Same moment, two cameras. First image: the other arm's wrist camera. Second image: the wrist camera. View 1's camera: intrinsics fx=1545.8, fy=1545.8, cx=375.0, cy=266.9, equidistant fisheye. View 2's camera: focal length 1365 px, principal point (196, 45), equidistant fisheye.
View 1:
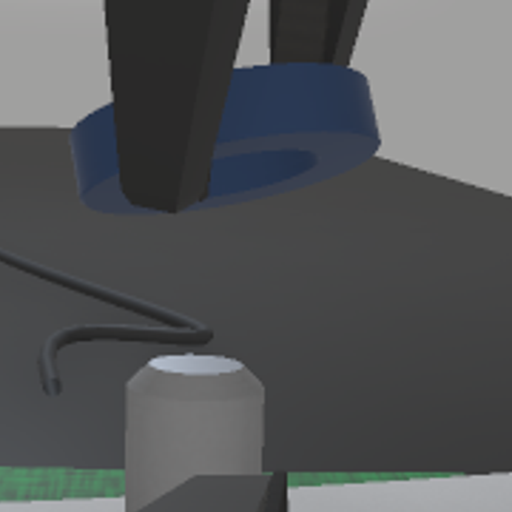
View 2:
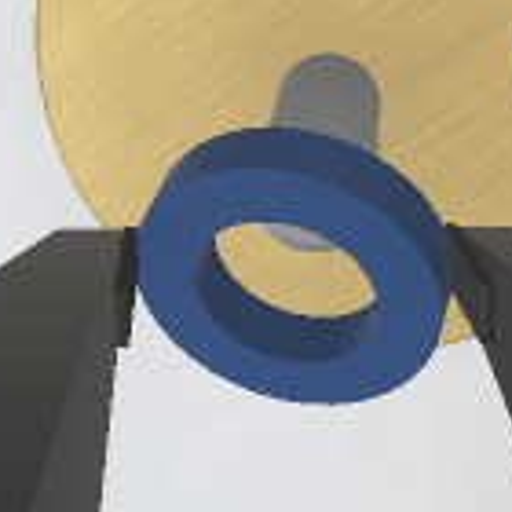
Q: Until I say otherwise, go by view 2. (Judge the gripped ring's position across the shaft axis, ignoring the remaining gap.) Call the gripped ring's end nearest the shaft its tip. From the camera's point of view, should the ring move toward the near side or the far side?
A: Toward the far side.

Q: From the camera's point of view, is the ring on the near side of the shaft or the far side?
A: The near side.

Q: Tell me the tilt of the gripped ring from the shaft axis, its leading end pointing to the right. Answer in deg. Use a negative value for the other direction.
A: +9

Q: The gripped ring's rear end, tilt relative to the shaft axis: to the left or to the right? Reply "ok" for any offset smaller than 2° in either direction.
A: left

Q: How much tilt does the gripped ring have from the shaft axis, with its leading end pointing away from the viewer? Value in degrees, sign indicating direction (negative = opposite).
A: -19

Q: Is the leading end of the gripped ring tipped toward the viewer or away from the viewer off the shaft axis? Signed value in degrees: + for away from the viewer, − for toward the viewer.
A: -19
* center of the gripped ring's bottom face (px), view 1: (231, 175)
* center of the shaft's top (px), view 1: (196, 364)
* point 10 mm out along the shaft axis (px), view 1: (199, 254)
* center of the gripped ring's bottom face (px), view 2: (302, 250)
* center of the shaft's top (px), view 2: (313, 204)
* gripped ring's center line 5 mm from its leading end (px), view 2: (286, 288)
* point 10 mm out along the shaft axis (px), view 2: (306, 245)
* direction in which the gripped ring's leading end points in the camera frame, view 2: [0.31, -0.54, 0.78]
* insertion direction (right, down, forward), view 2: [0.14, -0.27, 0.95]
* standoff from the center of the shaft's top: 17.2 mm
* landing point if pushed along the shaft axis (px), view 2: (313, 178)
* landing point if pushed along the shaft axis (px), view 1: (224, 367)

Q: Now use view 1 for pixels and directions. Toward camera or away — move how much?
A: 1.0 mm away from the camera.
